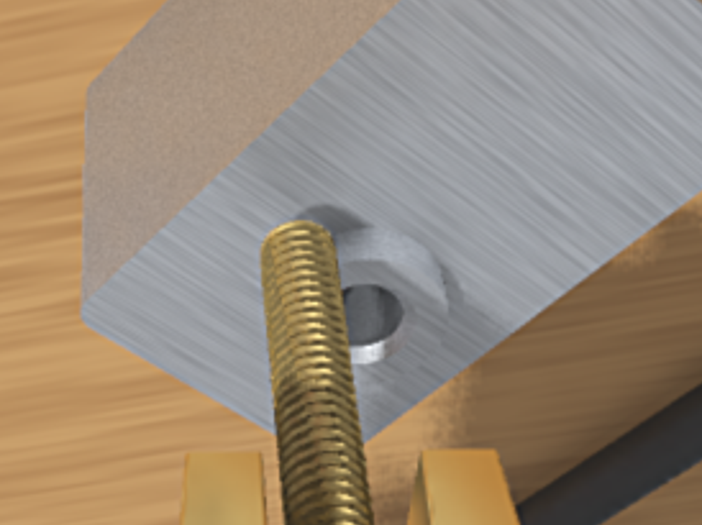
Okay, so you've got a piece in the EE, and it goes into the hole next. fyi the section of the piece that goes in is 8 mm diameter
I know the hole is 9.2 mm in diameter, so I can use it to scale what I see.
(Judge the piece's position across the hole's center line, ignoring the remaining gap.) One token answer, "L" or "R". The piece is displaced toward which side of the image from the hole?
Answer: L

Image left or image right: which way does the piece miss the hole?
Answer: Image left

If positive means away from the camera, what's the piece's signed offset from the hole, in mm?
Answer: -13.4 mm

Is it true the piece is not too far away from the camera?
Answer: Yes

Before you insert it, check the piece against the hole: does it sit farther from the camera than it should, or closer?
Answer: Closer

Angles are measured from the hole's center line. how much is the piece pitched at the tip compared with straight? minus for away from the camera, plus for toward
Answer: -5°

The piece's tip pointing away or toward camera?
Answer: away

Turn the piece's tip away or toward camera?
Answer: toward
